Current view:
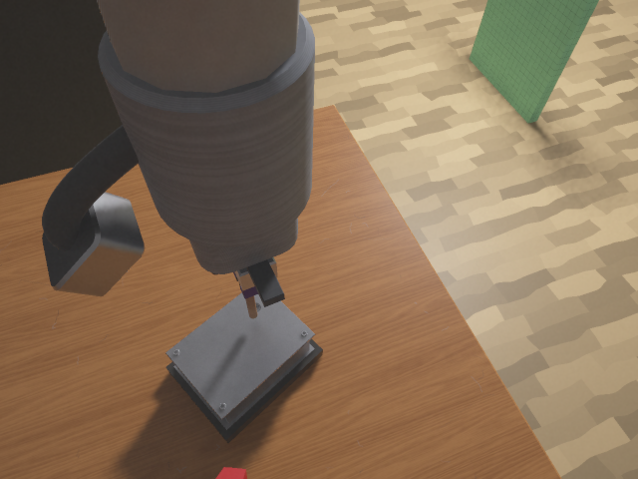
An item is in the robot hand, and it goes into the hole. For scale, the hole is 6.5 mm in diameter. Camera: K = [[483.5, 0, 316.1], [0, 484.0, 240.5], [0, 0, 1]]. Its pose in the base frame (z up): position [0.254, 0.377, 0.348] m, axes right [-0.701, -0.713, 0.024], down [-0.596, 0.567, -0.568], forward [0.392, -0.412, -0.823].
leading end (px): [253, 314]
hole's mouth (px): [255, 307]
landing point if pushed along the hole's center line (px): [254, 320]
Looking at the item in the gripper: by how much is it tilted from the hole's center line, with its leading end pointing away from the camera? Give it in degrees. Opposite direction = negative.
0.6
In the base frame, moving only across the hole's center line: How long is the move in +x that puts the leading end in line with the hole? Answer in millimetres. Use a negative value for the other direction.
6.8
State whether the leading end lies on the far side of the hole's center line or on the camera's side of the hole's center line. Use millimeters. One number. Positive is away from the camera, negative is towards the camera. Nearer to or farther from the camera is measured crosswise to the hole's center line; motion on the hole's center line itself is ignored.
-9.3
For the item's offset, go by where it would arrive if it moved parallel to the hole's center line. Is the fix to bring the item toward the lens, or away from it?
Away from the lens, 9.3 mm.
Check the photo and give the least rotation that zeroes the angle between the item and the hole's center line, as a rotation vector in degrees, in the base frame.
[1, 0, 0]
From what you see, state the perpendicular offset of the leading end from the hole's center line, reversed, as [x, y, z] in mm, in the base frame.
[6.8, -6.8, 0.0]
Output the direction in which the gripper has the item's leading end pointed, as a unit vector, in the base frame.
[0.01, -0.01, -1.00]
